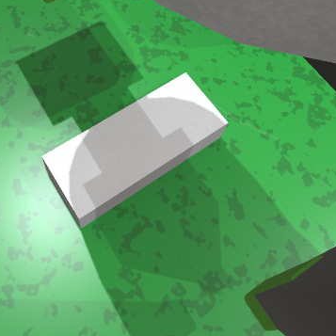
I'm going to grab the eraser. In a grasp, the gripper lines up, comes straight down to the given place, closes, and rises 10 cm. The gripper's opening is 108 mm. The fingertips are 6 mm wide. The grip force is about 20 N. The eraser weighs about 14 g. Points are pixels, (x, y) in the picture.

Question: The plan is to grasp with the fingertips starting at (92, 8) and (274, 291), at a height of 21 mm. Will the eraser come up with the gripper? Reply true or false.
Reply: false
